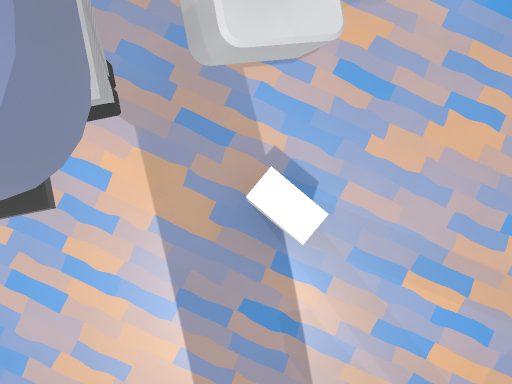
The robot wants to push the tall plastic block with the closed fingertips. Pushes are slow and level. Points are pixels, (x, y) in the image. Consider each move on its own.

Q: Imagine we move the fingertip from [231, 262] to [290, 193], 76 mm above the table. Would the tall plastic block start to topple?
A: Yes

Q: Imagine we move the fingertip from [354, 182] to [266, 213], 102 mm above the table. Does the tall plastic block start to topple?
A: Yes
